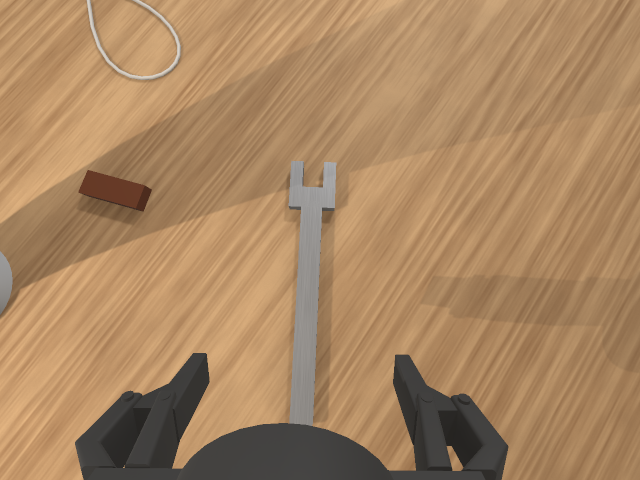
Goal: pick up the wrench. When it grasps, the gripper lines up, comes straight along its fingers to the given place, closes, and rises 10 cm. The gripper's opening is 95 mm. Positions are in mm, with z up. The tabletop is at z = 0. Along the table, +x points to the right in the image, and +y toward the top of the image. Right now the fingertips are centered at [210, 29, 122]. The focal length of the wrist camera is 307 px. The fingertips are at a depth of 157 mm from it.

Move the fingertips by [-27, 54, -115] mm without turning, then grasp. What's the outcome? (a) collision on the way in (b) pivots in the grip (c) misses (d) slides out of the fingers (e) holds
e

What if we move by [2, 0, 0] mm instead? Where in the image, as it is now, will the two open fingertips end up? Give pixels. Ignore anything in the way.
[213, 368] and [398, 369]

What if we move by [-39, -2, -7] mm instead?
[139, 369] and [317, 370]

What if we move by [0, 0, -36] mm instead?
[228, 354] and [380, 355]

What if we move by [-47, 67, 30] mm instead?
[88, 228] and [299, 229]
